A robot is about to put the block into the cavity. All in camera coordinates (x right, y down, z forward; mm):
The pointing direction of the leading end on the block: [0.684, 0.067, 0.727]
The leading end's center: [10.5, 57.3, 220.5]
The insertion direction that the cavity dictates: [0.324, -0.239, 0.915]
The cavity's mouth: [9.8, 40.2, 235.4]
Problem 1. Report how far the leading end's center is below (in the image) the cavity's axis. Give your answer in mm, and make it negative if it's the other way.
12.8
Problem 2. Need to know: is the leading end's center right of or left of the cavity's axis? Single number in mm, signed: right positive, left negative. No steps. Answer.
6.7
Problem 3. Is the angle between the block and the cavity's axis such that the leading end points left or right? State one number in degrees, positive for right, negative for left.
25
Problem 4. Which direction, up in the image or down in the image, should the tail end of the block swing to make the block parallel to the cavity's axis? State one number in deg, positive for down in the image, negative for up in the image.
14
